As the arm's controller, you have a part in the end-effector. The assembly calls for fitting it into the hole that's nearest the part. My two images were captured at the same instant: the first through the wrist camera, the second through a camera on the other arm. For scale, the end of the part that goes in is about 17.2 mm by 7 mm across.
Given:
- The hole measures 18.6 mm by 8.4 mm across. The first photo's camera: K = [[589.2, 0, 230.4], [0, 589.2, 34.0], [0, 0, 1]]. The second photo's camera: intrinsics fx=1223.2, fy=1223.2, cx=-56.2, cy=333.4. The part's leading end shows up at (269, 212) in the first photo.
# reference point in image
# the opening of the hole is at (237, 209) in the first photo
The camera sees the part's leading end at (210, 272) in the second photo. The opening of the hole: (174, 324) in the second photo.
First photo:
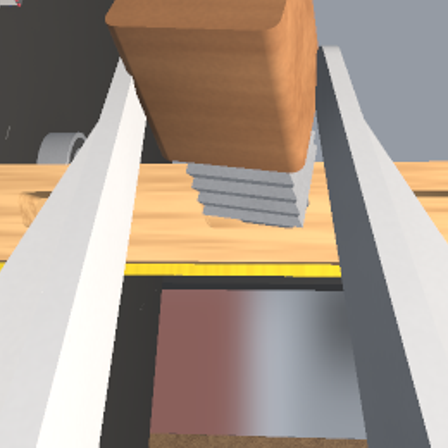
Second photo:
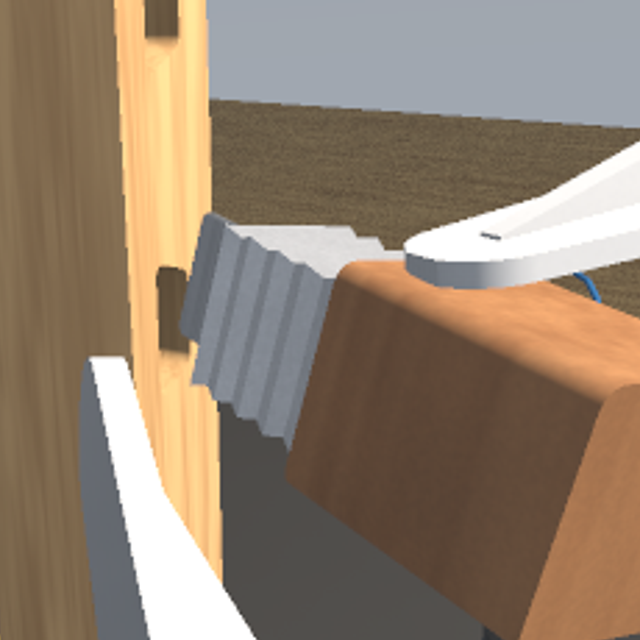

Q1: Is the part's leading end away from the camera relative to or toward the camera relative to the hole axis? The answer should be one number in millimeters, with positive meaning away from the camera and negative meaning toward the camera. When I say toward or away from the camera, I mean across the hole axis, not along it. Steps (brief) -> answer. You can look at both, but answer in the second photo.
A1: Tip at (210, 272), hole at (174, 324)
Gap along the axis ≈ 5.2 mm
Pushed straight in, it lands at (176, 268)
Its miss has a component of 6.0 px toward the camera
Scale that way ≈ 3.59 px/mm
Offset = 6.0 / 3.59 = 1.7 mm
Answer: -1.7
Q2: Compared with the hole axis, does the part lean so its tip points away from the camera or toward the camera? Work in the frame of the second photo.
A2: away
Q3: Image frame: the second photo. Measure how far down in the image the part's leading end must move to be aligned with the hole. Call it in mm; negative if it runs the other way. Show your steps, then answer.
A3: Tip at (210, 272), hole at (174, 324)
Gap along the axis ≈ 5.2 mm
Pushed straight in, it lands at (176, 268)
Its miss has a component of 55.8 px up in the image
Scale that way ≈ 7.29 px/mm
Offset = 55.8 / 7.29 = 7.7 mm
Answer: +7.7
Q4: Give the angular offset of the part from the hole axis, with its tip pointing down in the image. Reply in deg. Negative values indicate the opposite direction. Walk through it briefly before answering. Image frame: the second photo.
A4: Tip at (210, 272)
50 mm back along its center line: (507, 435)
If it were straight, that would be at (626, 322)
The difference has a component of 125.6 px down in the image
At about 9.62 px/mm, that's 125.6 / 9.62 = 13.1 mm
Its tail end leans asin(13.1 / 50) = 15° that way, so its tip points up in the image
Answer: -15
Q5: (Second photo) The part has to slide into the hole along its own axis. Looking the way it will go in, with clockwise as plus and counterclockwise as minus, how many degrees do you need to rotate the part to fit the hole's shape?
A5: -10°
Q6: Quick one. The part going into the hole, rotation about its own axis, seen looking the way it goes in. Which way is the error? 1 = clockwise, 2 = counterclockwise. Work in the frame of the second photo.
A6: 1
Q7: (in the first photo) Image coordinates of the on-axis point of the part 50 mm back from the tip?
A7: (228, 51)
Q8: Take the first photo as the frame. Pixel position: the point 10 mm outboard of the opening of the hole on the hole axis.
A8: (233, 204)
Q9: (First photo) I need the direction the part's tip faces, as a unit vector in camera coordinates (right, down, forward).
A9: [0.18, 0.74, 0.65]
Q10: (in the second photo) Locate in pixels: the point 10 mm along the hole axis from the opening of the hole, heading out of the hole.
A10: (240, 334)
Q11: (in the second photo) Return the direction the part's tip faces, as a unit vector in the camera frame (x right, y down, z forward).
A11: [-0.41, -0.37, 0.83]
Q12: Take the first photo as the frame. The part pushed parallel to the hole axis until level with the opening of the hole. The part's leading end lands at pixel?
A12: (270, 214)
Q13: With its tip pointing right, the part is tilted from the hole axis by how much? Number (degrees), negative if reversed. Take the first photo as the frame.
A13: +6
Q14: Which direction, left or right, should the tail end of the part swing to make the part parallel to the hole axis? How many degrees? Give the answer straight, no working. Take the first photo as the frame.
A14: right, 6 degrees
